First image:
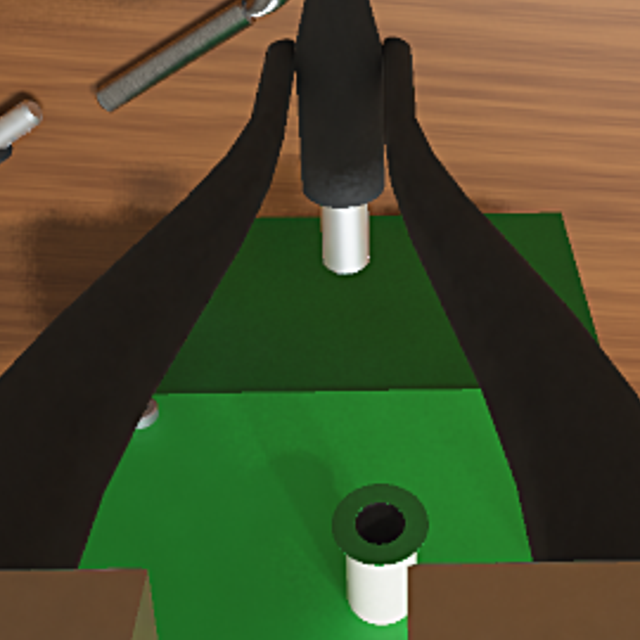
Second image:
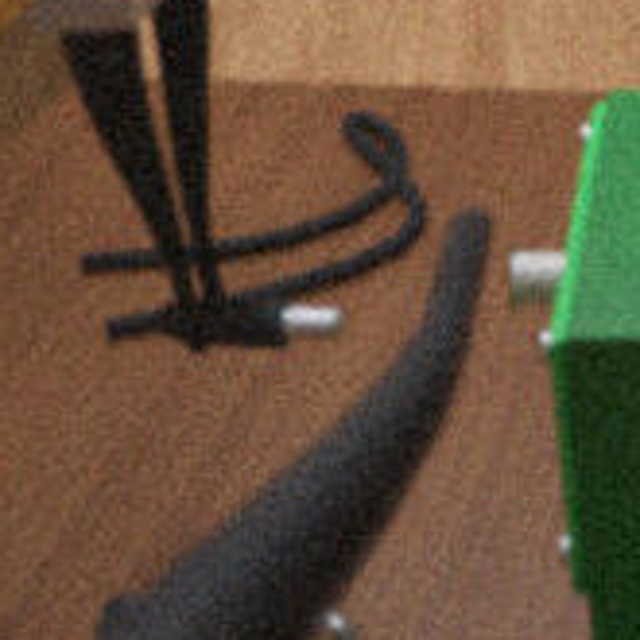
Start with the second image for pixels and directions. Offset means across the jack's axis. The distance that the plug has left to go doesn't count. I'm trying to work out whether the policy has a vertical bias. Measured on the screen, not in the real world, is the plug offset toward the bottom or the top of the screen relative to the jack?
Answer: Bottom
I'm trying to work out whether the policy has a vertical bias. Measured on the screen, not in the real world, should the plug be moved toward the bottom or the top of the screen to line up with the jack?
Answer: Top
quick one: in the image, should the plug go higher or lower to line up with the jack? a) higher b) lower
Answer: a
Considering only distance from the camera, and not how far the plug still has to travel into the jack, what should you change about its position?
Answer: Move it closer to the camera
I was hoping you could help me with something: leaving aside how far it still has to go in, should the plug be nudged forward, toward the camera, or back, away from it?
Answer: forward
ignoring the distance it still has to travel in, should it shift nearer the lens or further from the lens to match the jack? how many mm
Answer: nearer the lens, 1.7 mm
